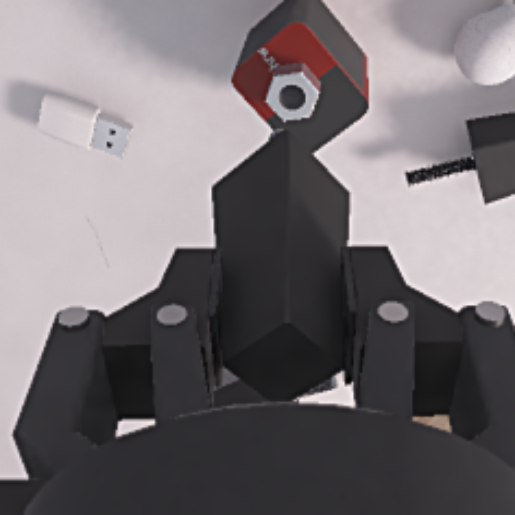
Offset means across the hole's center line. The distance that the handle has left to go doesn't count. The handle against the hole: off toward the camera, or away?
toward the camera
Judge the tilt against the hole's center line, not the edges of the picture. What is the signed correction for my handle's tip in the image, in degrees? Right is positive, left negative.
6°
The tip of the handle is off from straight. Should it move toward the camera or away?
away
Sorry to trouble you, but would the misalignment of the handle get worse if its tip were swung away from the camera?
No
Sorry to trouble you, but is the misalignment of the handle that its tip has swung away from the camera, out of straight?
No
